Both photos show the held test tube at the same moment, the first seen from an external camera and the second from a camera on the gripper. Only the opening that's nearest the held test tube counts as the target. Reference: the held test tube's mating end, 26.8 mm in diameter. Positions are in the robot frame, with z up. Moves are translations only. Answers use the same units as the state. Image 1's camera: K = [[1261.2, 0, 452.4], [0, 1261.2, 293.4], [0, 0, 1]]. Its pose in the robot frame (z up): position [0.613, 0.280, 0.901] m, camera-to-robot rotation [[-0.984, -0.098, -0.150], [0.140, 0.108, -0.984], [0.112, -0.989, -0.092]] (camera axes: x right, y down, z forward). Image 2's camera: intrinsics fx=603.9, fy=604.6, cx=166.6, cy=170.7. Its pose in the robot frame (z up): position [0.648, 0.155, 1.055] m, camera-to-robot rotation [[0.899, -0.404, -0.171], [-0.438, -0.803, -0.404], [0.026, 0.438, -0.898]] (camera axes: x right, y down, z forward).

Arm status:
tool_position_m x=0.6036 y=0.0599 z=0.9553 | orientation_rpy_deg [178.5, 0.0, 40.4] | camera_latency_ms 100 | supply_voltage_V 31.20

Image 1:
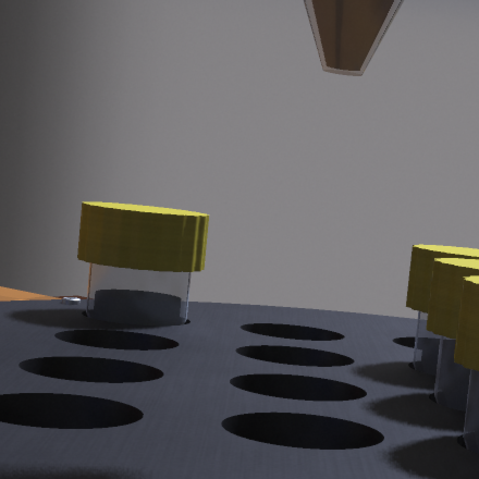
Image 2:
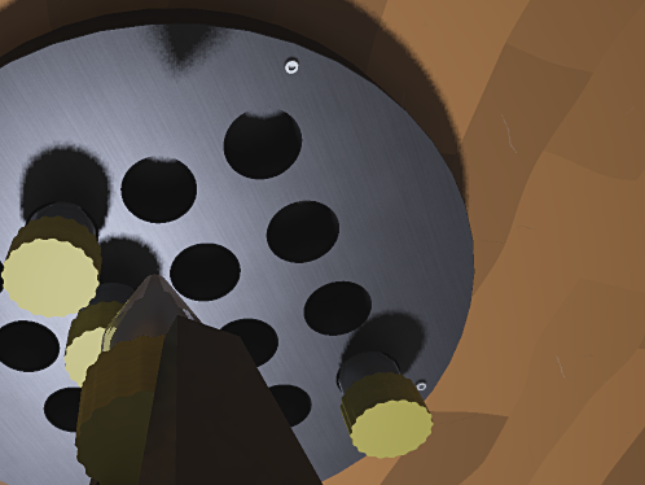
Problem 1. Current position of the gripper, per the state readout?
x=0.6036 y=0.0599 z=0.9553

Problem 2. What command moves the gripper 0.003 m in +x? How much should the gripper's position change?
x=0.0030 y=0.0000 z=0.0000

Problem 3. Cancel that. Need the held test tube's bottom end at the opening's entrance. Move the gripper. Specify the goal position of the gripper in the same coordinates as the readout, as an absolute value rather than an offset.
x=0.6038 y=0.0559 z=0.8924
